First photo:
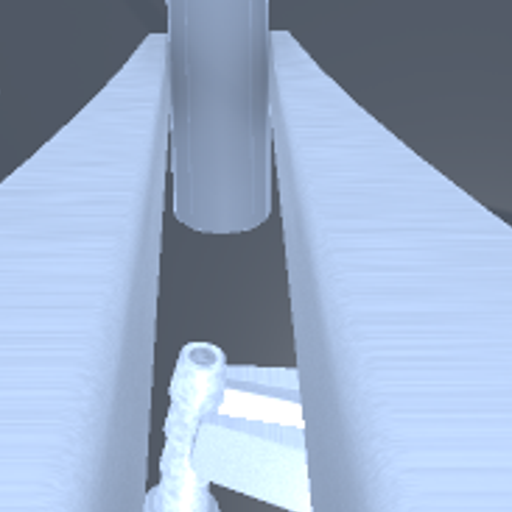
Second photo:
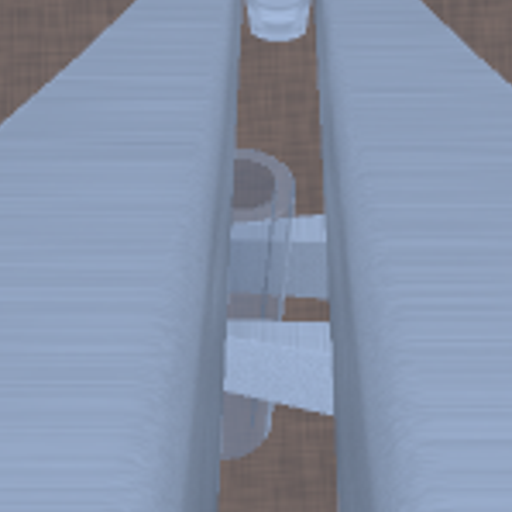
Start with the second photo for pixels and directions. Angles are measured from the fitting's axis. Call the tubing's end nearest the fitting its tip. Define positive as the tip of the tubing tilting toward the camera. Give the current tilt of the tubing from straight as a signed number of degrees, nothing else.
8
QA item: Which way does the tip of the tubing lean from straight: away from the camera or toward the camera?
The tip leans 8° toward the camera.
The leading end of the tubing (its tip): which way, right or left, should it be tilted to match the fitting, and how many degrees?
Left, 4°
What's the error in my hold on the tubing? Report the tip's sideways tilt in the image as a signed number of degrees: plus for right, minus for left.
4°
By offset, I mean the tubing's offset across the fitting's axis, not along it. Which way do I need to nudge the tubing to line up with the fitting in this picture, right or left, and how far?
Right, 4.3 mm
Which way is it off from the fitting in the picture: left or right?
Left
